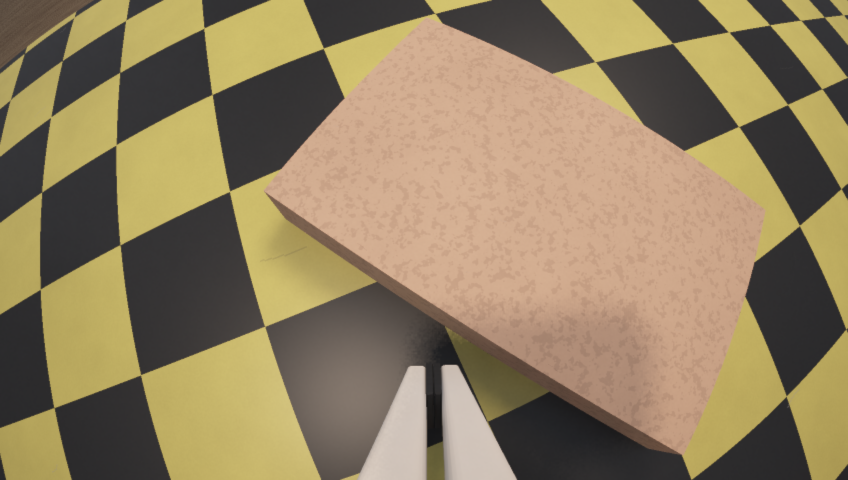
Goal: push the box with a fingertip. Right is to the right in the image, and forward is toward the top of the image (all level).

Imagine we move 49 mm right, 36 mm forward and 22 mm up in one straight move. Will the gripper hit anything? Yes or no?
Yes

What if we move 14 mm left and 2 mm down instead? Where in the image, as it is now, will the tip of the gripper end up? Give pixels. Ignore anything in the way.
(388, 381)

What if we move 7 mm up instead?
(433, 380)
